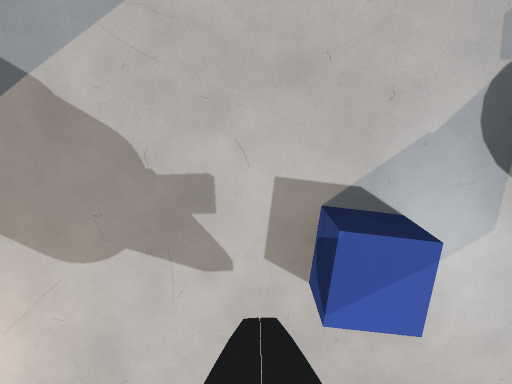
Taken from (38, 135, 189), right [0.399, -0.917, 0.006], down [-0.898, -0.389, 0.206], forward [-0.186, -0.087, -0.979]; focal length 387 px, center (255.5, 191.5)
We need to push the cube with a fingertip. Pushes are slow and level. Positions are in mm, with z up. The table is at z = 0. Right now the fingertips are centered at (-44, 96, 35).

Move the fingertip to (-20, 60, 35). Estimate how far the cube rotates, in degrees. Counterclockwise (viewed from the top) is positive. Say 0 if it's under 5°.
30
